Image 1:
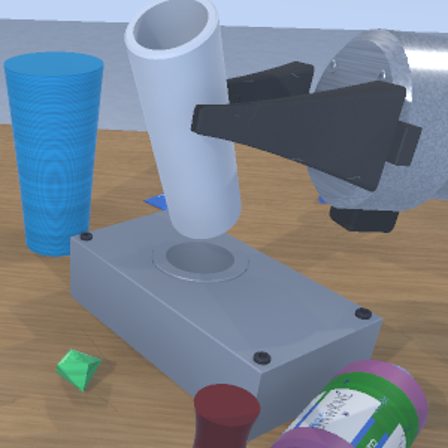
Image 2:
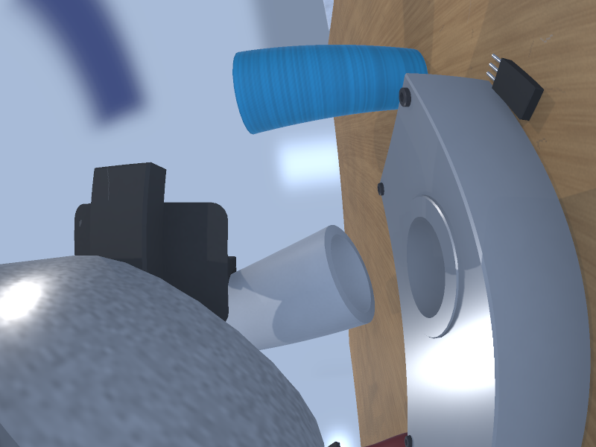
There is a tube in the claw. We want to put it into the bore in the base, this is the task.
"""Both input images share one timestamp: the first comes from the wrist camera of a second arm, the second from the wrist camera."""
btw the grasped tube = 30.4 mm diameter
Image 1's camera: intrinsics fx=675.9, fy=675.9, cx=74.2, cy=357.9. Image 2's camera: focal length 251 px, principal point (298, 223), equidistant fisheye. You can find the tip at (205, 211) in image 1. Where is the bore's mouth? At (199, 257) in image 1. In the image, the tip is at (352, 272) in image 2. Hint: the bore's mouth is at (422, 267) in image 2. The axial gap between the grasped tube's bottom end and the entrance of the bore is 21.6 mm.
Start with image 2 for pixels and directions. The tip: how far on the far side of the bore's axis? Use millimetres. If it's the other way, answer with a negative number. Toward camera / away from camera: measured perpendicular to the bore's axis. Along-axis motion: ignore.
-0.7
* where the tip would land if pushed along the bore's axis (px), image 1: (200, 255)
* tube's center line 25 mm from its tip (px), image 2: (285, 298)
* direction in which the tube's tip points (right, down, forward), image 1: [0.28, 0.47, 0.84]
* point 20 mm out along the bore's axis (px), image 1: (204, 215)
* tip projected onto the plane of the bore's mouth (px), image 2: (423, 263)
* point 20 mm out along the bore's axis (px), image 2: (358, 276)
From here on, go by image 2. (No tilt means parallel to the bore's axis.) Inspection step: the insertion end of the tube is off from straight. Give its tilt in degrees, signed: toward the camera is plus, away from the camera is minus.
25.0°
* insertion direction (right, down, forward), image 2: [0.99, -0.10, -0.10]
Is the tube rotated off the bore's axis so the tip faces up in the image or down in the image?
up
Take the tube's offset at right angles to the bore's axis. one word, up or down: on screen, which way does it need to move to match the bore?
down
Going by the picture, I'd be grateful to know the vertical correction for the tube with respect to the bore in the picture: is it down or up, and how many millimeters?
Down, 1.1 mm
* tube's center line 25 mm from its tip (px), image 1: (197, 170)
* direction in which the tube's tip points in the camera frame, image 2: [0.80, -0.43, -0.43]
